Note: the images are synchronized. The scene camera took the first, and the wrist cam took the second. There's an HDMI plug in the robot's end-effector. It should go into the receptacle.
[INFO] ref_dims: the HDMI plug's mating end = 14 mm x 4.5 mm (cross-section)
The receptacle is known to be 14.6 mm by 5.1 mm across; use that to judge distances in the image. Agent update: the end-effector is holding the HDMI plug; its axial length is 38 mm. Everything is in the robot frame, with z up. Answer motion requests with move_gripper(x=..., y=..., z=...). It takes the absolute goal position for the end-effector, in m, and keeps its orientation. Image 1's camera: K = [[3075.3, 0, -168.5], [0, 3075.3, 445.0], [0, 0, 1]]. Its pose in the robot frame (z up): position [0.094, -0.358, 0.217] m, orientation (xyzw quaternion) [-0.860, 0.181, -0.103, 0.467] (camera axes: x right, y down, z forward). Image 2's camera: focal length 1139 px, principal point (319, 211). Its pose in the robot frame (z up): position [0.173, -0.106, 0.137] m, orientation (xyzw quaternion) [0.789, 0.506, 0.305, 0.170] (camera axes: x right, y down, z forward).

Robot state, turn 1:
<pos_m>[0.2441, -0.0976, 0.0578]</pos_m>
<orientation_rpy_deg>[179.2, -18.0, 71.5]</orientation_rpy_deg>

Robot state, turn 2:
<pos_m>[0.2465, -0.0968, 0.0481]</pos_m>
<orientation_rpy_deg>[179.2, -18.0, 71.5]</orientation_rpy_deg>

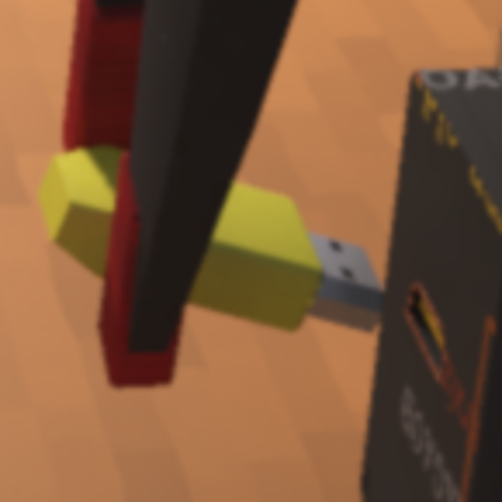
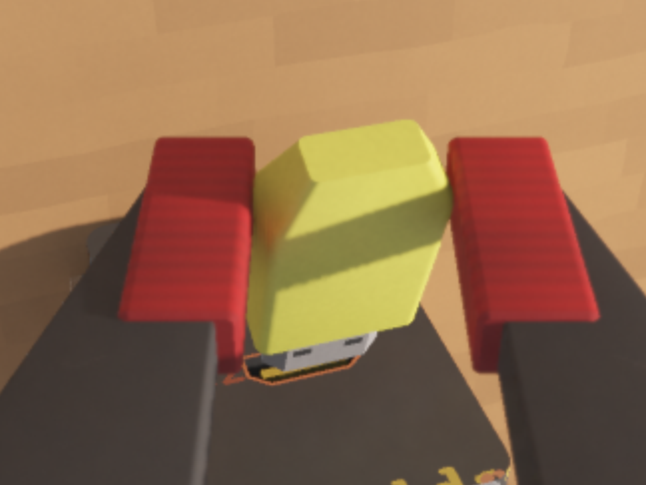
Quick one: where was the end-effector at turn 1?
[0.2441, -0.0976, 0.0578]
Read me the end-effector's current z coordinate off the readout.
0.0481 m
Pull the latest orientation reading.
[179.2, -18.0, 71.5]
